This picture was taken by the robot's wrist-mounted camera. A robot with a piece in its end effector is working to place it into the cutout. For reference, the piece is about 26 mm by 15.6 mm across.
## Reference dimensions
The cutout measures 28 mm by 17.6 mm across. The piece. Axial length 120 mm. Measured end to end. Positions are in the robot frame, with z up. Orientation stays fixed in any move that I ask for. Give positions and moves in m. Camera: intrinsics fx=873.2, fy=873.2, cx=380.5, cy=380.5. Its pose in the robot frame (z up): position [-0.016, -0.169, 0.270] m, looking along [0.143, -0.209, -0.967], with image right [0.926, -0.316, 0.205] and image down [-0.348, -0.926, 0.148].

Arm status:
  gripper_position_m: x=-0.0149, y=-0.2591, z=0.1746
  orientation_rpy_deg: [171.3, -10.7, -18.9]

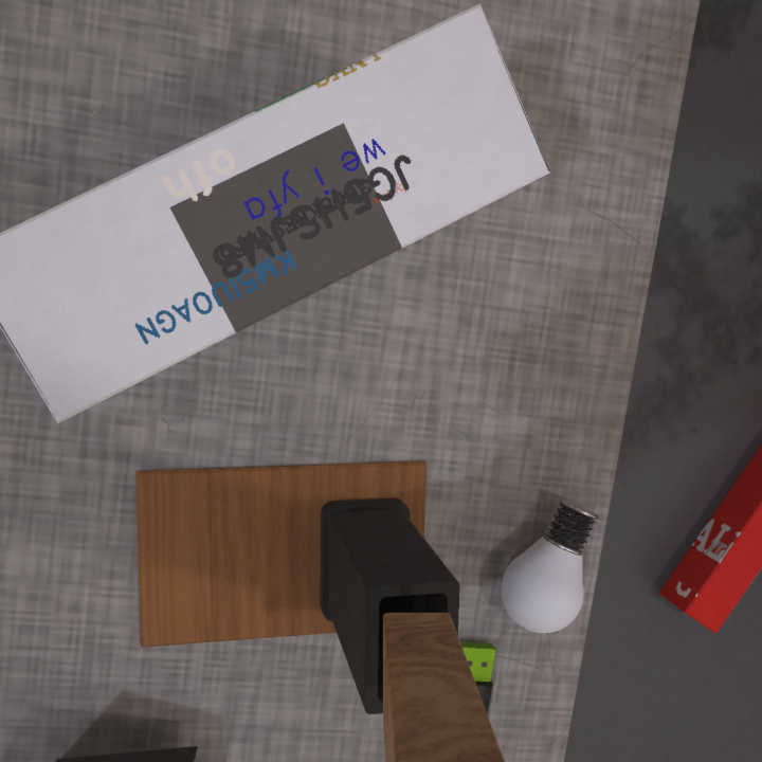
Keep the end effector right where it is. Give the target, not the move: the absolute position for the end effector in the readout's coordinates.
x=-0.0149, y=-0.2591, z=0.1746
